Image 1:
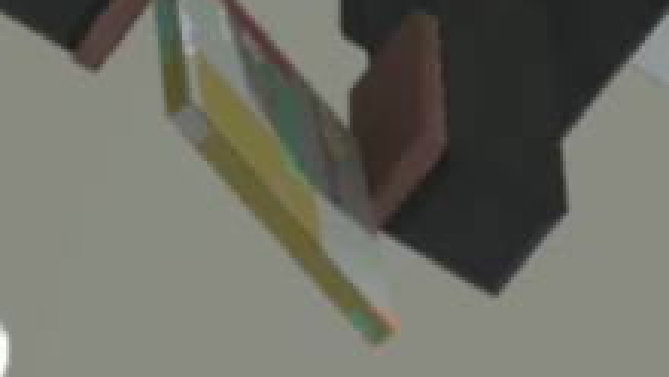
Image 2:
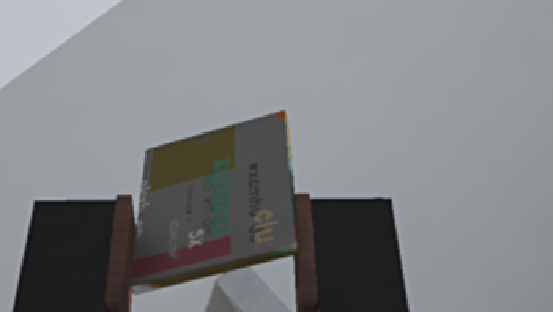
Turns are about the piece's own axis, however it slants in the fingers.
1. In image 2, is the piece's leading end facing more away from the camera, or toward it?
away
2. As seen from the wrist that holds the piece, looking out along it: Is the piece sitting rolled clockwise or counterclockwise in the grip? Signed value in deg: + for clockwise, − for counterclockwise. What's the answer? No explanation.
-19
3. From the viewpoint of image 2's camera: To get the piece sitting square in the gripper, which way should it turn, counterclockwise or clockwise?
clockwise
